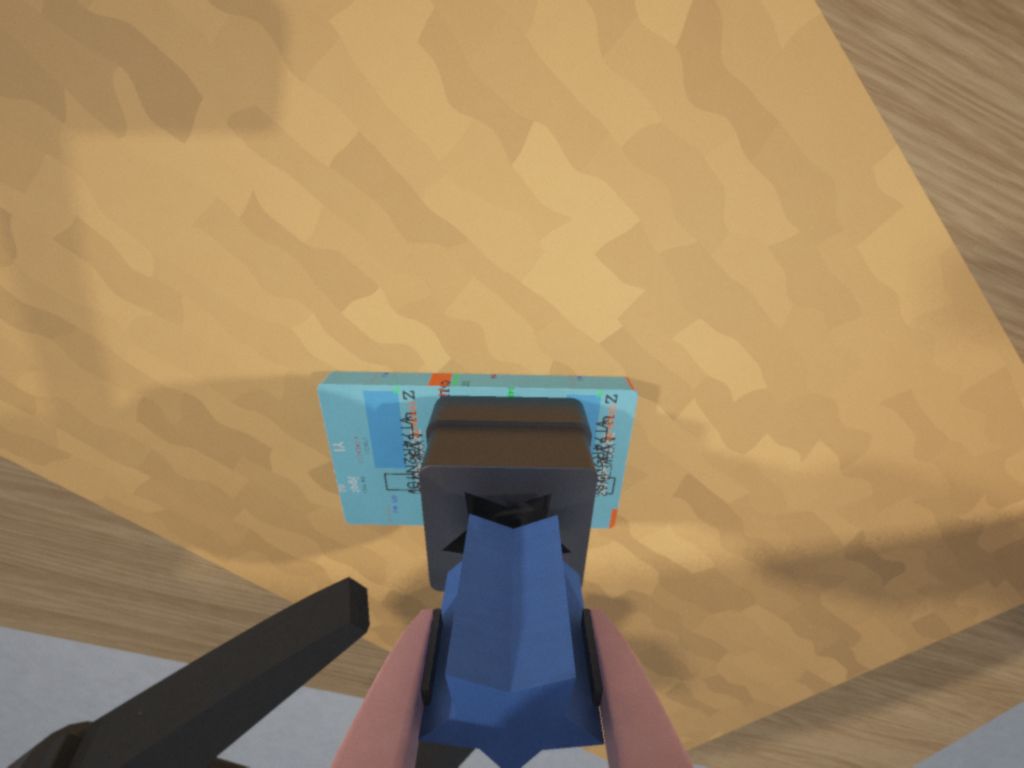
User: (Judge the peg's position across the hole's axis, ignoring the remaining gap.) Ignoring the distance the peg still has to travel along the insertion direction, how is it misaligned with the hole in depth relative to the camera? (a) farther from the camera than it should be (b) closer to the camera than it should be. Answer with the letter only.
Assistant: b

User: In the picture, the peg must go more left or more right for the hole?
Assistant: More left

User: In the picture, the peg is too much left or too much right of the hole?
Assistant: Too much right
